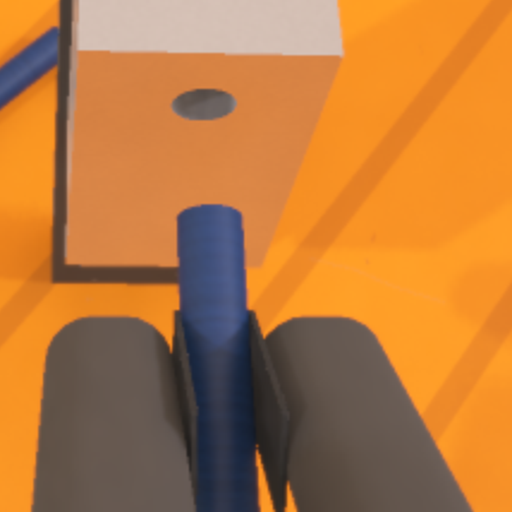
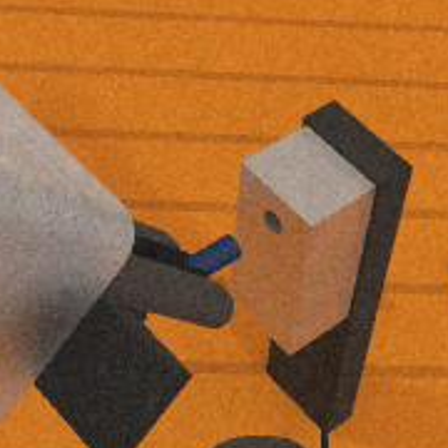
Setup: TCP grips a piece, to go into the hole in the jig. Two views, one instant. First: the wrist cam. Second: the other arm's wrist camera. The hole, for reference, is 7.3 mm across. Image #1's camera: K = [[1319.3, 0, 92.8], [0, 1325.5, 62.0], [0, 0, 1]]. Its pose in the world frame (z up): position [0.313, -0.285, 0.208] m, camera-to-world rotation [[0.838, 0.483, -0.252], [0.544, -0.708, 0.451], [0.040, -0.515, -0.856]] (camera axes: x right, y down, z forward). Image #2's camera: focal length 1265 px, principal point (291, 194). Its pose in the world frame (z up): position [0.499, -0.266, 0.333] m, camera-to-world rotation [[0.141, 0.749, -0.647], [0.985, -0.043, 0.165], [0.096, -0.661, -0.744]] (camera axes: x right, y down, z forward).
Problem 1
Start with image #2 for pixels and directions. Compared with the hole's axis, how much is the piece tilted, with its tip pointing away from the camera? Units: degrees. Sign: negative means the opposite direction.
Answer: 0
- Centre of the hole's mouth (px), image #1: (203, 105)
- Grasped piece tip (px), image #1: (209, 218)
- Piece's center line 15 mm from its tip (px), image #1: (215, 357)
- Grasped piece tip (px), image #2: (232, 246)
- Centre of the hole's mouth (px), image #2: (273, 222)
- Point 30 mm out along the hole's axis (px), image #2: (182, 276)
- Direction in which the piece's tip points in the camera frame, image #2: [0.75, -0.44, 0.49]
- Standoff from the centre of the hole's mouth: 14 mm
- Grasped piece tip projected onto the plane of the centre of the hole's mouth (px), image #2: (273, 222)
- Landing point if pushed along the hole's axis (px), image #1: (203, 104)
